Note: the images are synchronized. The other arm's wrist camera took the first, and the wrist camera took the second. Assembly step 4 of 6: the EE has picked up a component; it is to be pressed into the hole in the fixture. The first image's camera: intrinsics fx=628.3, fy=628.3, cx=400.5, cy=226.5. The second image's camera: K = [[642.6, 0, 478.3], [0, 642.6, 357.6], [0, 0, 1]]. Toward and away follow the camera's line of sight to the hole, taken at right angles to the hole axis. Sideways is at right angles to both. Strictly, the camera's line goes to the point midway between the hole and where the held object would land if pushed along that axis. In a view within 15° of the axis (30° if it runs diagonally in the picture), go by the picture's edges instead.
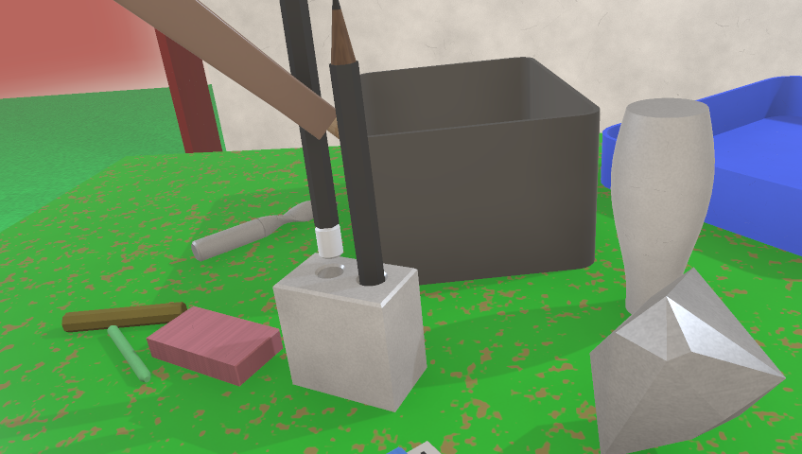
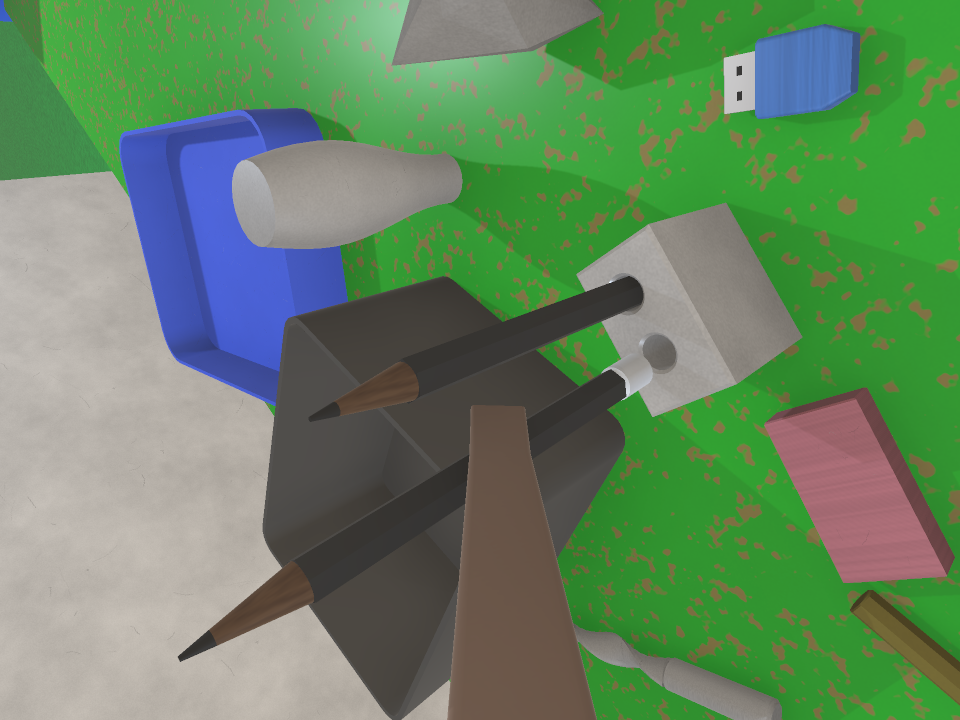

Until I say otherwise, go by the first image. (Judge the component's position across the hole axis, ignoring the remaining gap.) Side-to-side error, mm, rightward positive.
1.3 mm
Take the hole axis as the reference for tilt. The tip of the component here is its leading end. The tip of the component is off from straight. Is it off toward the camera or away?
toward
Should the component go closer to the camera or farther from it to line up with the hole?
Closer
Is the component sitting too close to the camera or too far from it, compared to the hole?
Too far
